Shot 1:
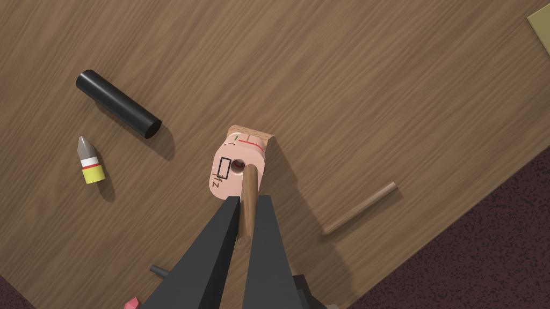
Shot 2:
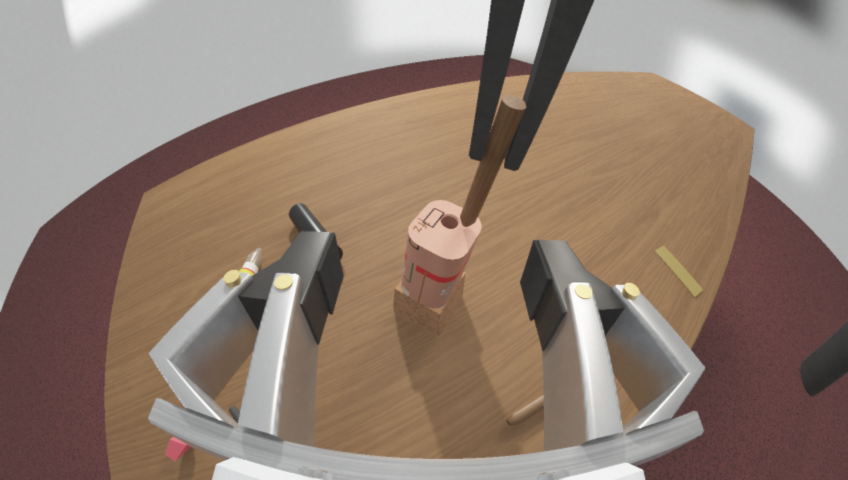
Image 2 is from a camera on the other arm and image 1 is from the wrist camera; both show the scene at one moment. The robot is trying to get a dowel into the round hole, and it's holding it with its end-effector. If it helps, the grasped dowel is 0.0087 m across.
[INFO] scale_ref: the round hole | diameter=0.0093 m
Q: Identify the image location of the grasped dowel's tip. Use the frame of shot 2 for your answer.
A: [465, 223]
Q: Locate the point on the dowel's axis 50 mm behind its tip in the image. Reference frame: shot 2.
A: [493, 154]
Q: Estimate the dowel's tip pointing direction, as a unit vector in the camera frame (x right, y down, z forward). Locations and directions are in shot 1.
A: [-0.04, -0.38, 0.92]
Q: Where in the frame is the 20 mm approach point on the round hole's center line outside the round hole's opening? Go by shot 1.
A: [234, 176]
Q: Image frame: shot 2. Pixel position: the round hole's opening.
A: [450, 221]
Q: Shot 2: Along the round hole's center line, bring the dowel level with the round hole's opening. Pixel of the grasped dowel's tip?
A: [465, 225]
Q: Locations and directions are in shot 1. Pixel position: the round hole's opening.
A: [237, 167]
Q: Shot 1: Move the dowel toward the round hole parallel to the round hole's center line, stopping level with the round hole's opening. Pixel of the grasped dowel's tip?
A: [250, 166]
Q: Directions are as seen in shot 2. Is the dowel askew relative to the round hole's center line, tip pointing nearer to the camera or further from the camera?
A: further
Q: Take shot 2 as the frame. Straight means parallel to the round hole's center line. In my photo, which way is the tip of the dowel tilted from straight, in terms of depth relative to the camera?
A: Away from the camera
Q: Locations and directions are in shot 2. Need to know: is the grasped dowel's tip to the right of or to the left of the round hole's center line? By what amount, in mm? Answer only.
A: right, 8.2 mm
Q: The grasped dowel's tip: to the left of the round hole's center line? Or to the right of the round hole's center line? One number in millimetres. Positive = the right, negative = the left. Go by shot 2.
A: 8.2
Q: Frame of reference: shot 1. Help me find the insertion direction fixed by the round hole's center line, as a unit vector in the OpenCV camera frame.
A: [-0.01, -0.22, 0.97]
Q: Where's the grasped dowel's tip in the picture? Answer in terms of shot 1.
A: [250, 167]
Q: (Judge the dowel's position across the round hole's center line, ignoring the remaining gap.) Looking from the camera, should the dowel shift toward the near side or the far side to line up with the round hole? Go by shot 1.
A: Far side
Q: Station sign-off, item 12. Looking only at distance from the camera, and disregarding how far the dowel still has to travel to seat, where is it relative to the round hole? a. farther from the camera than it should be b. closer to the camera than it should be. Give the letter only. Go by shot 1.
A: b
